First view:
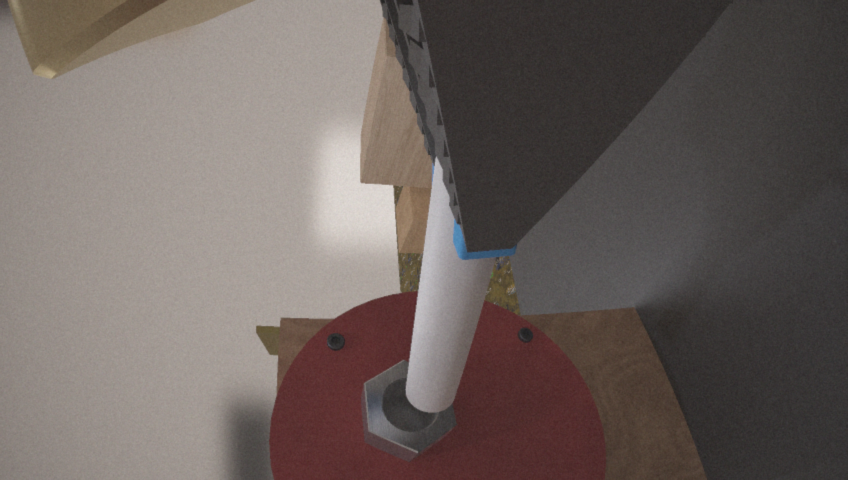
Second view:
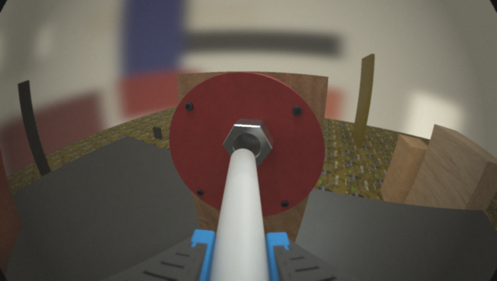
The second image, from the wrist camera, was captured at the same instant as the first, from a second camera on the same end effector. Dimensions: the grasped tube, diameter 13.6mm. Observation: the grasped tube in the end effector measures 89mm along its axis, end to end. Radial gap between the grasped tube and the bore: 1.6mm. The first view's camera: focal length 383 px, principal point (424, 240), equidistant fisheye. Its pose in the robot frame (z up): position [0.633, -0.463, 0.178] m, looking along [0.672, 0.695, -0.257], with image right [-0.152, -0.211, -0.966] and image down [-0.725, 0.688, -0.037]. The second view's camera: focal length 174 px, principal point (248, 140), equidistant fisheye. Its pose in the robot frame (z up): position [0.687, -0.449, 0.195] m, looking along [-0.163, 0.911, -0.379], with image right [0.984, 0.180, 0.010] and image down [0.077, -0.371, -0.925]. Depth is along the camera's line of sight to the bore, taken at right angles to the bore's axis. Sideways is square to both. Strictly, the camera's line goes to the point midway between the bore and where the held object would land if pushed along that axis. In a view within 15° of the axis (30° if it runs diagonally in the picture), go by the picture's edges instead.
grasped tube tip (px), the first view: (430, 391)
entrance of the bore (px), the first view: (410, 404)
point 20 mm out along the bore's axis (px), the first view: (425, 377)
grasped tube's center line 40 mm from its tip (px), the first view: (453, 283)
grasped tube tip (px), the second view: (242, 160)
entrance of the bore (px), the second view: (246, 146)
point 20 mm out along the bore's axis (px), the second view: (239, 163)
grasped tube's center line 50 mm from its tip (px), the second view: (240, 227)
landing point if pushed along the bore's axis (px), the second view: (246, 152)
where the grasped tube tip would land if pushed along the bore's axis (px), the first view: (422, 403)

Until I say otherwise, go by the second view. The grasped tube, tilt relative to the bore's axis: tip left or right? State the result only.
left

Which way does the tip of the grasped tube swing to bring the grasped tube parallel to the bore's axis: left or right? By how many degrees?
right, 9 degrees

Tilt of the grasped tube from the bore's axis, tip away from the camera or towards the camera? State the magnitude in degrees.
away, 8 degrees

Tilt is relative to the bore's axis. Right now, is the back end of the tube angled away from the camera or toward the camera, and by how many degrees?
Toward the camera, 8 degrees

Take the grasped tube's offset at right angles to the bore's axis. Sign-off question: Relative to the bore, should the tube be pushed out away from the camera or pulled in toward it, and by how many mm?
In toward the camera, 3.4 mm

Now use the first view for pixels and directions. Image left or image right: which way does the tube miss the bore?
Image right

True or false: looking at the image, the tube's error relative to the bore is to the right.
True
